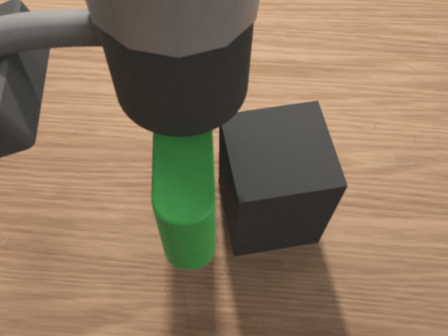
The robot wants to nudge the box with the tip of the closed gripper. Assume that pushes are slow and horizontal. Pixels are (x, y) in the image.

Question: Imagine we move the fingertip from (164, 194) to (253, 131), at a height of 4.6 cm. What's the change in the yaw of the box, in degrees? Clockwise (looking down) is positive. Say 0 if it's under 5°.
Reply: 41
